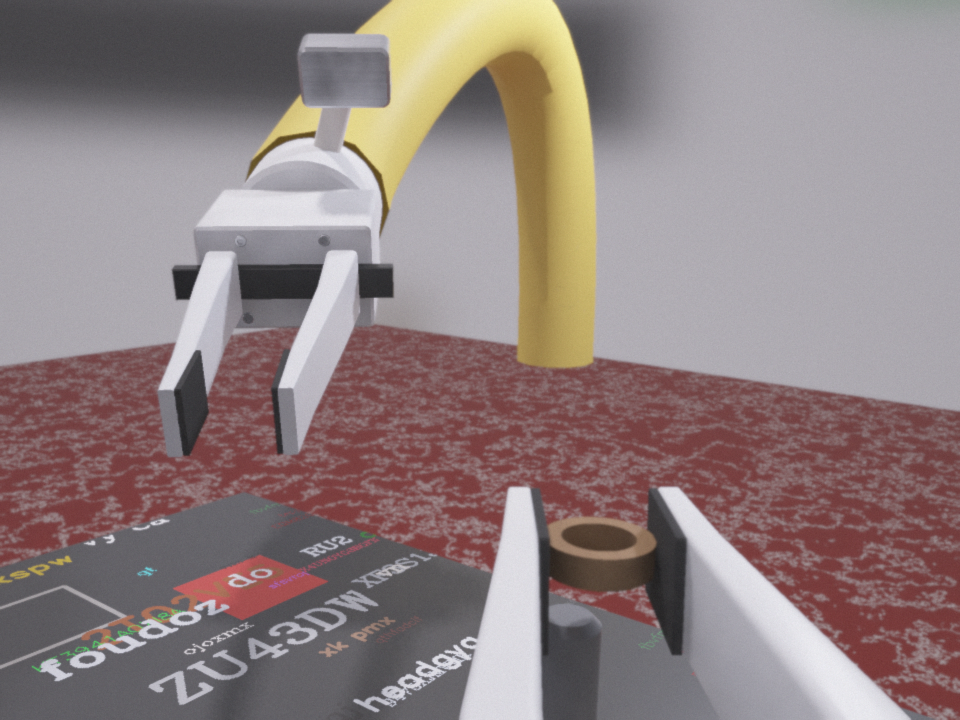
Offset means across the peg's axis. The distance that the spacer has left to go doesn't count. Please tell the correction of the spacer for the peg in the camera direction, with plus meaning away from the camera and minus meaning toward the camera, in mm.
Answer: +4.7 mm

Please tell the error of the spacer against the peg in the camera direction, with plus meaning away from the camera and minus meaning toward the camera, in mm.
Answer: -4.7 mm

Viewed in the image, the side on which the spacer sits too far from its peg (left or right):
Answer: Right
